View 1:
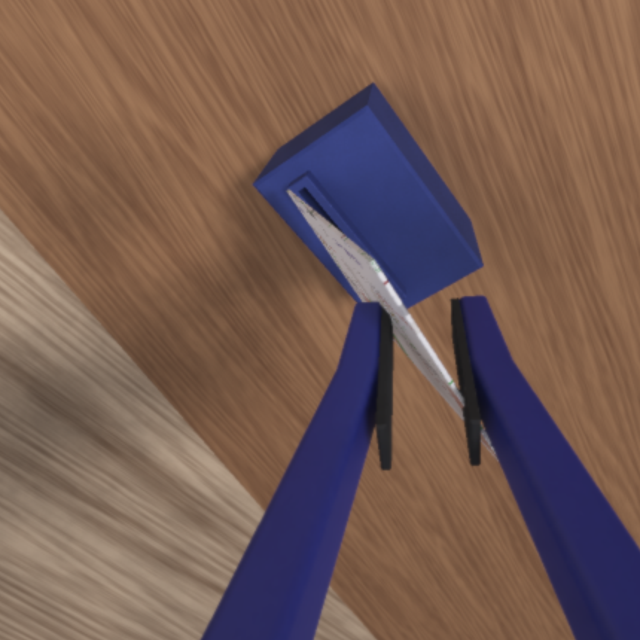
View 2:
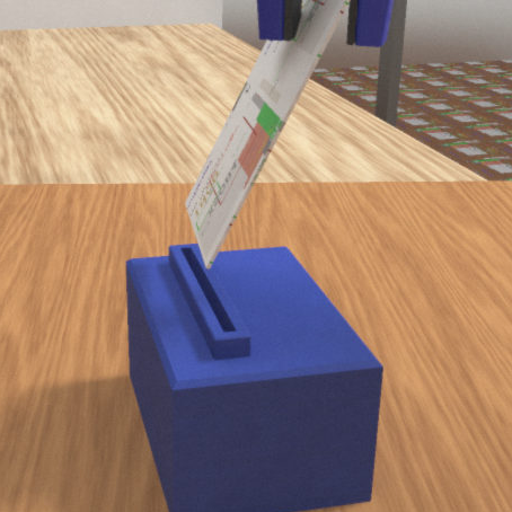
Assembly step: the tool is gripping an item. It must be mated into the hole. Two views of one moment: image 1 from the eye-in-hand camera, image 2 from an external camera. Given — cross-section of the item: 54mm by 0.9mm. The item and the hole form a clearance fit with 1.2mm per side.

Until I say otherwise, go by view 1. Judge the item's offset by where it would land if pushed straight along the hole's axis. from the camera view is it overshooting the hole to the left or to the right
to the left

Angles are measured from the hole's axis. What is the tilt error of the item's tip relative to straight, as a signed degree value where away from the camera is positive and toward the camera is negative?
+20°

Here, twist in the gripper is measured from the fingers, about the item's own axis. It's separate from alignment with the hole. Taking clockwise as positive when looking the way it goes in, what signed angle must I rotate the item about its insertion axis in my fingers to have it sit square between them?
27°

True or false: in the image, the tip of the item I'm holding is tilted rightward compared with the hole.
False

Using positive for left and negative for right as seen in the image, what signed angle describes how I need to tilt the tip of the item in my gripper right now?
-18°

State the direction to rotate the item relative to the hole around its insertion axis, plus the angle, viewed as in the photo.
counterclockwise, 6°

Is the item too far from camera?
No

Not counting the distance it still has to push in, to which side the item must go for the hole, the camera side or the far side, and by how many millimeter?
To the far side, 3 mm.

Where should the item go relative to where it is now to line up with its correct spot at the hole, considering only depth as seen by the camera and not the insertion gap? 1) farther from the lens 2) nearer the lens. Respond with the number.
1
